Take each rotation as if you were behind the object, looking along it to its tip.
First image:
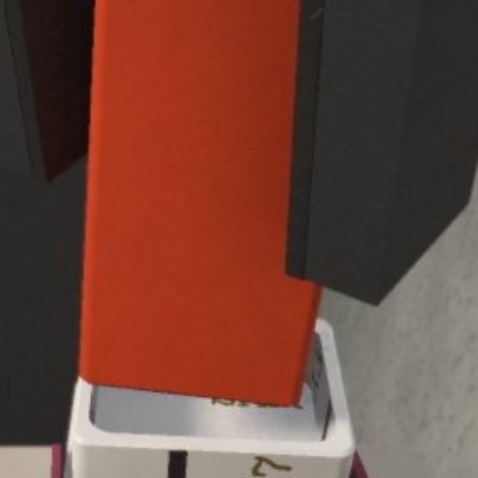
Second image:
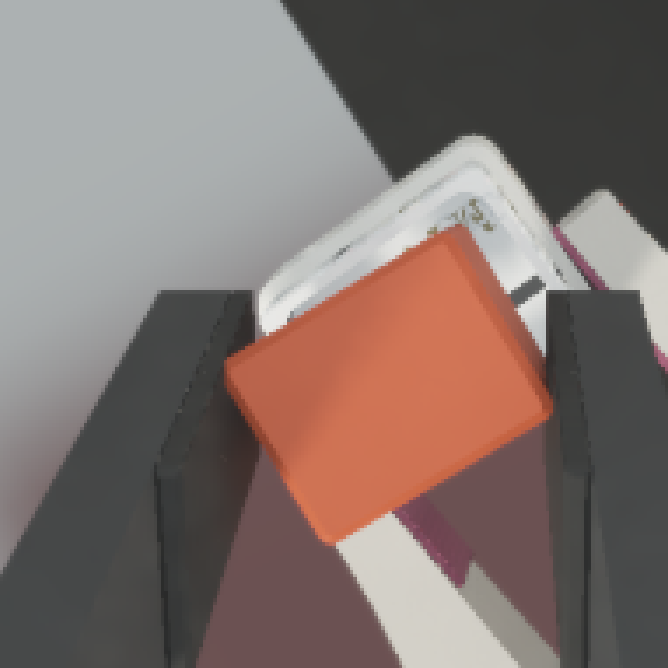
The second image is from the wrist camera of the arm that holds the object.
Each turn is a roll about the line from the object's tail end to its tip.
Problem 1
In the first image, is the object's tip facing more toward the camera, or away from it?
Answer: Away

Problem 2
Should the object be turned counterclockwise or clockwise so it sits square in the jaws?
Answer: Clockwise
